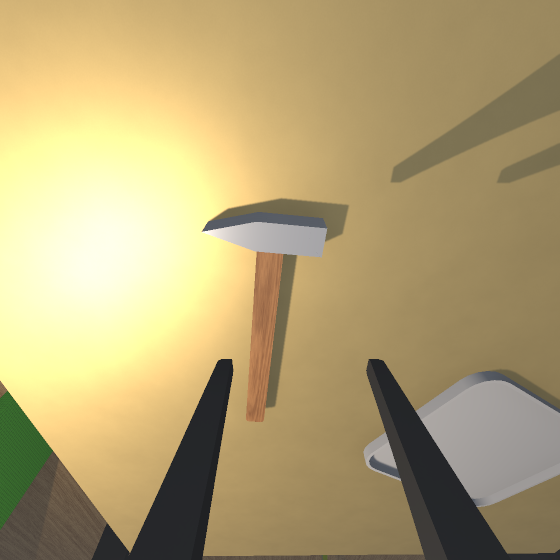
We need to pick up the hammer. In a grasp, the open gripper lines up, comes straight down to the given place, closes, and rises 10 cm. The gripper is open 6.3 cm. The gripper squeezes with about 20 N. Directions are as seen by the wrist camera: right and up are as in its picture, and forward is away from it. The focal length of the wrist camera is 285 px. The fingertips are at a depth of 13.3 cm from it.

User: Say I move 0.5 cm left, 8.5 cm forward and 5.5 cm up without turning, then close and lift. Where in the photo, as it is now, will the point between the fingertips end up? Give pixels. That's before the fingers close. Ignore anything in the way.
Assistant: (285, 260)

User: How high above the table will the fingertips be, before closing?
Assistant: 2.5 cm

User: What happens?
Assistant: The fingers miss it, and close on air.
